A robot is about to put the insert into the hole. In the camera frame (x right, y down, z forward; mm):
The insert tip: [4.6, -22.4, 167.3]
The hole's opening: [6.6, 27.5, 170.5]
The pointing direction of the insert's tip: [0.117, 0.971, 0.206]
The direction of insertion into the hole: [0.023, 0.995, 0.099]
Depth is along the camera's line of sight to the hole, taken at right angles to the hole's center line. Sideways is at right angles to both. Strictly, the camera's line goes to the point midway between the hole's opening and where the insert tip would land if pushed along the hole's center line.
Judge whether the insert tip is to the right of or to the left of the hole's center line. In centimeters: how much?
0.1 cm left

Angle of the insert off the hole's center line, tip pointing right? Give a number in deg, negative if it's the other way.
5.2

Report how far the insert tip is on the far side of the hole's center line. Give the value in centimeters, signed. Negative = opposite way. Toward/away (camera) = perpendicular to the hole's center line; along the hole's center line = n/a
0.2

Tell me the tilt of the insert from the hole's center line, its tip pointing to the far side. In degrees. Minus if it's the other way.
6.4
